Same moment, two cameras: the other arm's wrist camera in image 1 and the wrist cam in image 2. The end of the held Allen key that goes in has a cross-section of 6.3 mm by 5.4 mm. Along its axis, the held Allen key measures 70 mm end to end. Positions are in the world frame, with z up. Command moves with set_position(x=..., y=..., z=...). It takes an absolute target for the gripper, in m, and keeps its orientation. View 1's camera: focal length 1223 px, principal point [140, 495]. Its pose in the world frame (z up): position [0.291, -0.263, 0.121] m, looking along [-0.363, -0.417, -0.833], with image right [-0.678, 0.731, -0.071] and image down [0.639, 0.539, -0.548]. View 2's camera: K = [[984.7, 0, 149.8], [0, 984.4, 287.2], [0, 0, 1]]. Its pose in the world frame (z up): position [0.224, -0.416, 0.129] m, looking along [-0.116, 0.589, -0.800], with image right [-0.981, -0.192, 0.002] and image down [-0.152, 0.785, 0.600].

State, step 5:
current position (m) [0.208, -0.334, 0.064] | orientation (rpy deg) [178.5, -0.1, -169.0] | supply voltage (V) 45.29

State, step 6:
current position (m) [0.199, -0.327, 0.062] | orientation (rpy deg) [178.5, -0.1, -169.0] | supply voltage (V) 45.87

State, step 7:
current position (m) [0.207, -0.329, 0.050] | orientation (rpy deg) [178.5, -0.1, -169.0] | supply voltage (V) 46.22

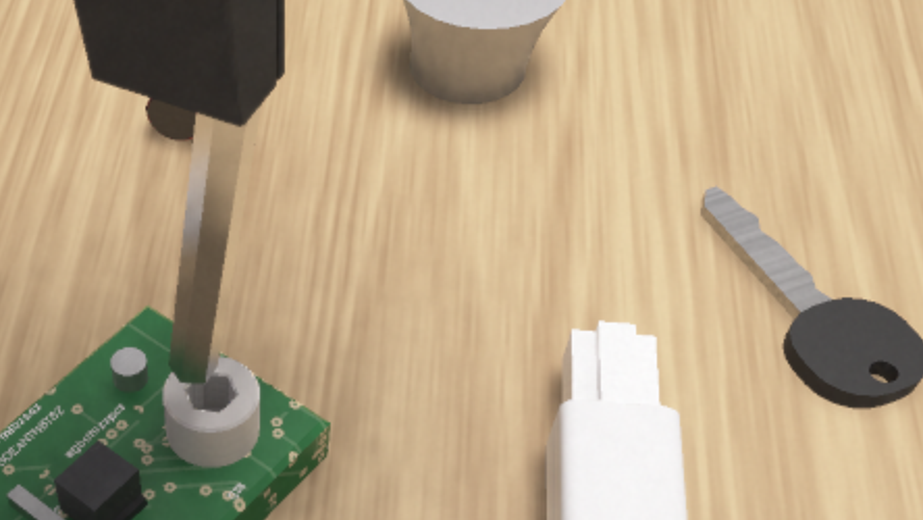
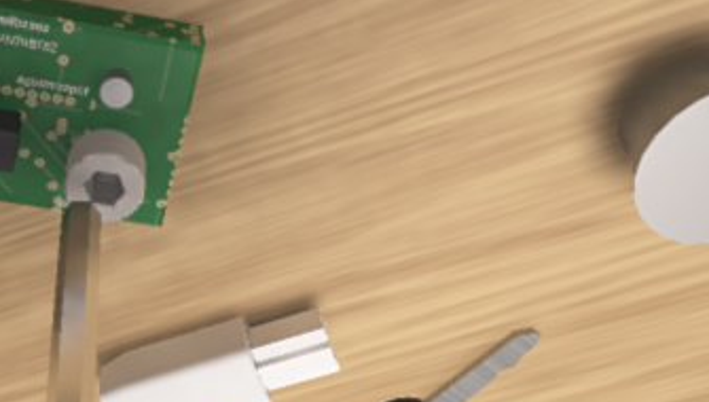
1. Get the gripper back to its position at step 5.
set_position(x=0.208, y=-0.334, z=0.064)
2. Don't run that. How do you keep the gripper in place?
set_position(x=0.207, y=-0.329, z=0.050)
